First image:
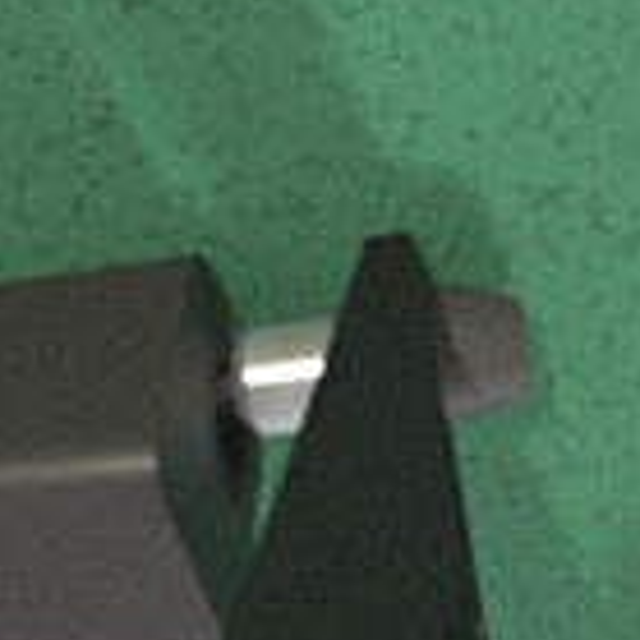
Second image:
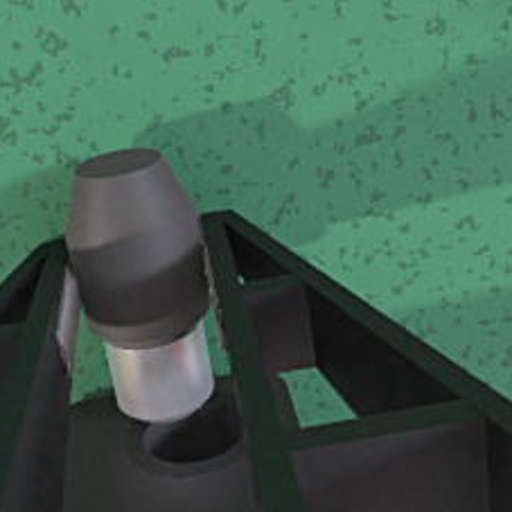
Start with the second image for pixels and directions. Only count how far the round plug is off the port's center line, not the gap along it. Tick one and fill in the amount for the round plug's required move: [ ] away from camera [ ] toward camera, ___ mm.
Toward camera, 5.2 mm

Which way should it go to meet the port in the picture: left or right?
Right
